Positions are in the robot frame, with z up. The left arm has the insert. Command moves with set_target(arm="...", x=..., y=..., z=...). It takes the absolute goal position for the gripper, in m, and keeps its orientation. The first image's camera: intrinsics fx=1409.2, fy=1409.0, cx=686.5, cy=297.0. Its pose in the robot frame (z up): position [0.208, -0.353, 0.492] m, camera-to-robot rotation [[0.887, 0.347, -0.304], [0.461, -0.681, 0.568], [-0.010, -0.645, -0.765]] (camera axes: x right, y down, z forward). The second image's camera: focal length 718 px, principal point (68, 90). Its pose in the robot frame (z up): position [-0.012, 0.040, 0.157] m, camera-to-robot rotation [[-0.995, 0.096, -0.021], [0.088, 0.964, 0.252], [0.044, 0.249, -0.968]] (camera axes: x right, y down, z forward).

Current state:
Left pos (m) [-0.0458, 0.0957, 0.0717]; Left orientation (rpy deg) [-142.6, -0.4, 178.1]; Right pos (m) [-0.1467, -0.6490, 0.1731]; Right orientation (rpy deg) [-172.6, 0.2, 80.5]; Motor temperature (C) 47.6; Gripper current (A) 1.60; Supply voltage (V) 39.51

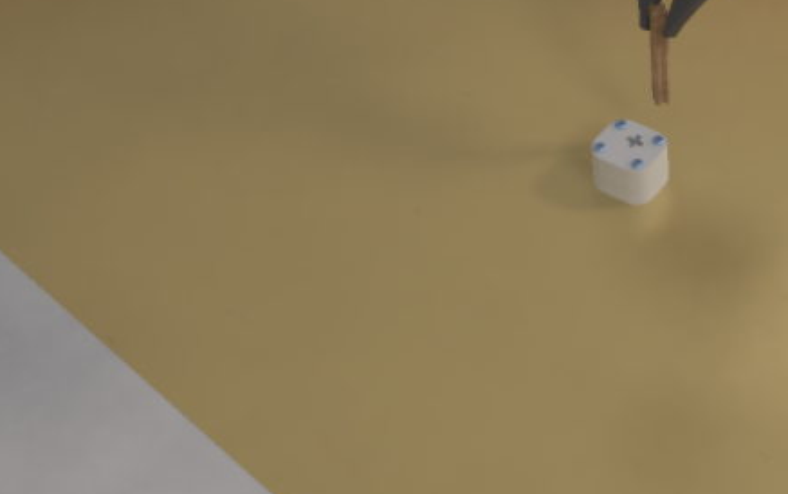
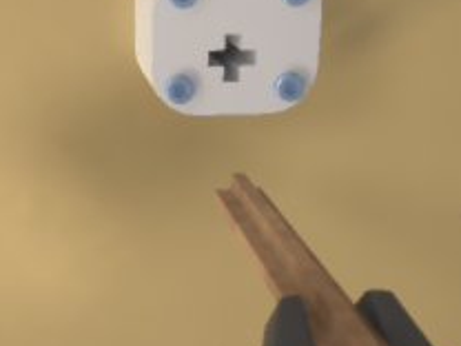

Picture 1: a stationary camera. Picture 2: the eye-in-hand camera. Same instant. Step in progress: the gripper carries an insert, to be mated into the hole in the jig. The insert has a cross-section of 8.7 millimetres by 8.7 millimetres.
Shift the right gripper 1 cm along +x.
set_target(arm="right", x=-0.1367, y=-0.6490, z=0.1731)
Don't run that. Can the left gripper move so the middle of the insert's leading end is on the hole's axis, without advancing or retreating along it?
set_target(arm="left", x=-0.0473, y=0.0703, z=0.0717)
